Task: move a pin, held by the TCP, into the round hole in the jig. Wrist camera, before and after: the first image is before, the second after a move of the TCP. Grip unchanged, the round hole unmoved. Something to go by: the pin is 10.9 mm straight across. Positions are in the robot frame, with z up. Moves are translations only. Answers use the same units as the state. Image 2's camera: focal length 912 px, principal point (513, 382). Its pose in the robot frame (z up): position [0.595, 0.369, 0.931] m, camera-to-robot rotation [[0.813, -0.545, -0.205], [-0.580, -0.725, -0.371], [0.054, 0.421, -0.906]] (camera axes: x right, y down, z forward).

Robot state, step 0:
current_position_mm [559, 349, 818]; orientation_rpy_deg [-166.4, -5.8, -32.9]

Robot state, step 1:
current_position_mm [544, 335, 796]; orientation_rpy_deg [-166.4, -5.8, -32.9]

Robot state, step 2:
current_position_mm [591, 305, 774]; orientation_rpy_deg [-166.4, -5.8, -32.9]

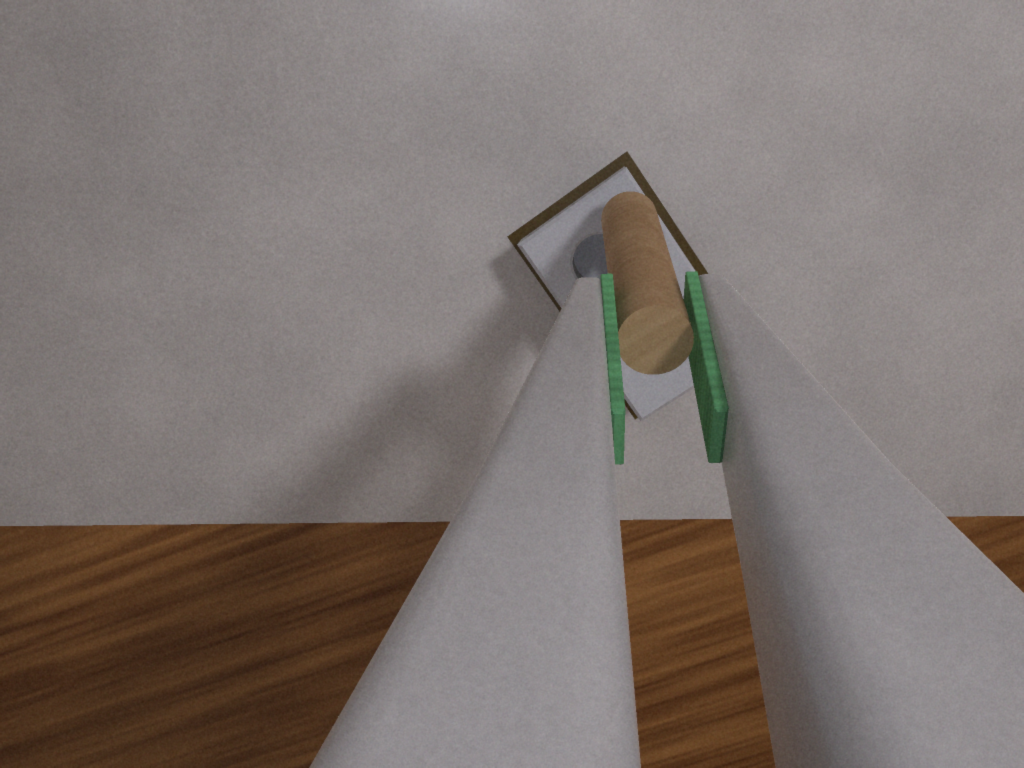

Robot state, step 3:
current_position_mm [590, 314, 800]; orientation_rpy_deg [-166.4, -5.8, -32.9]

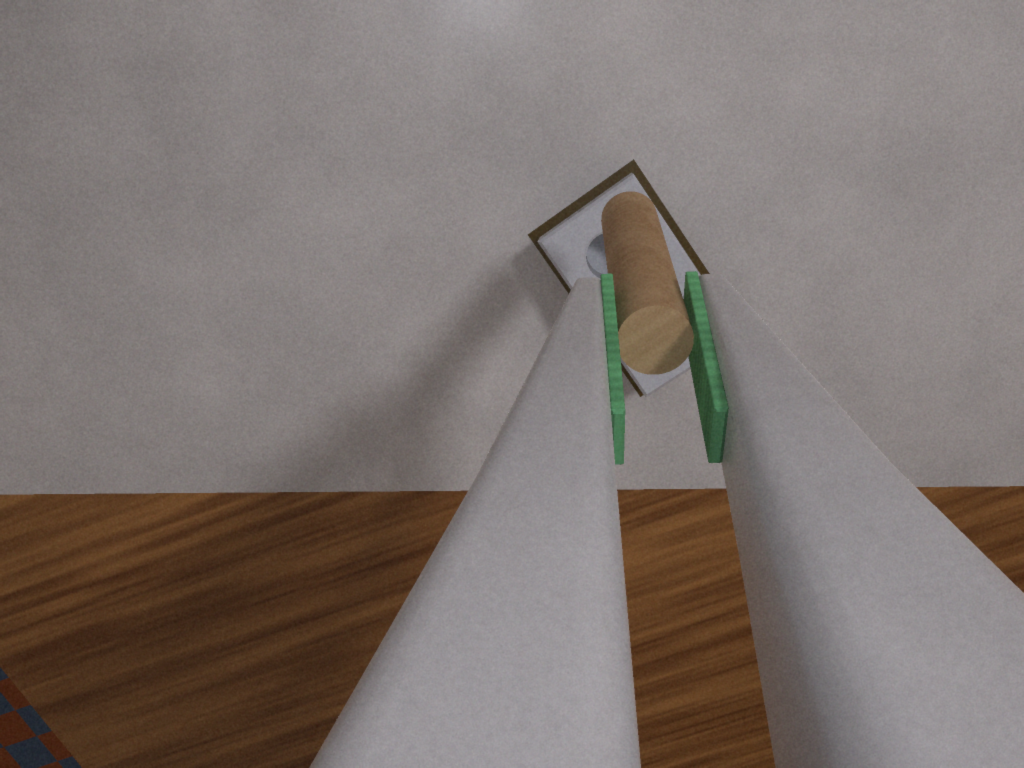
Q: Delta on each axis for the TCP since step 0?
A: [31, -35, -18]
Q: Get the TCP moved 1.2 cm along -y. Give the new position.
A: [590, 302, 800]
